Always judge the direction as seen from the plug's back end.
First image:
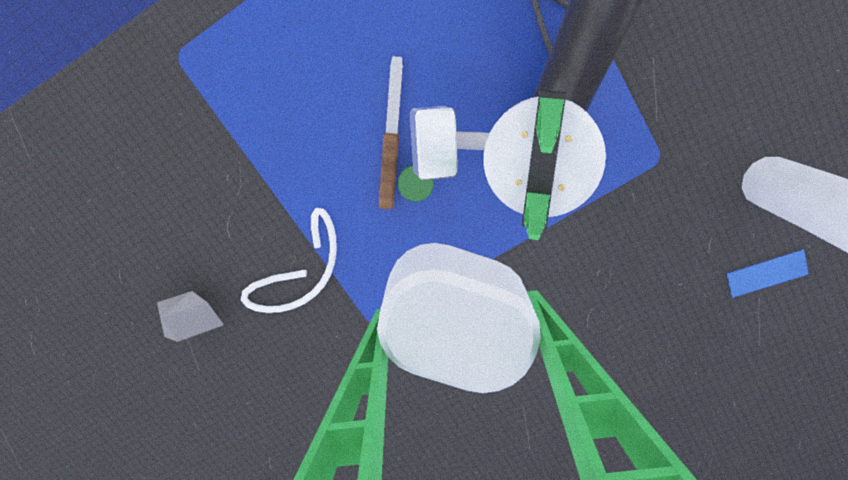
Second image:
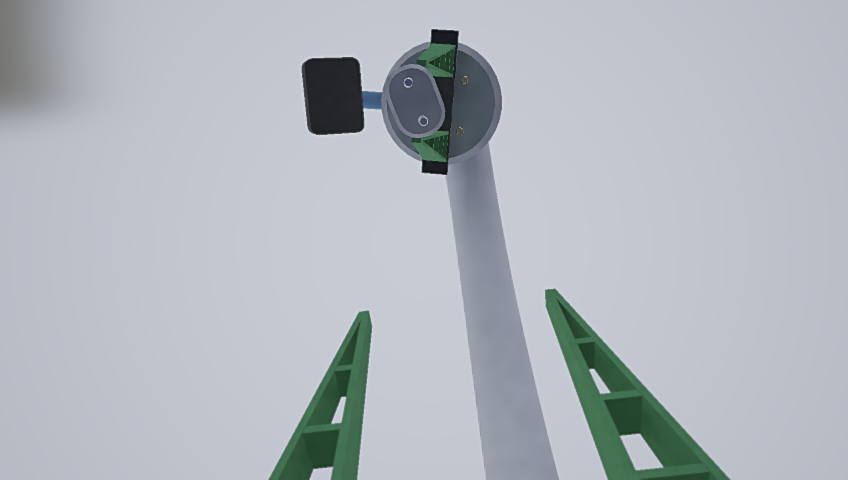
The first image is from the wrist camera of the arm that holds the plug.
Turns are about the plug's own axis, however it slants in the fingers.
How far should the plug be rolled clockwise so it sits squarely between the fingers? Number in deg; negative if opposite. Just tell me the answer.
-26
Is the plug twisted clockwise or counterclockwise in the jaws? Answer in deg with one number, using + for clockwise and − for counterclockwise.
+26
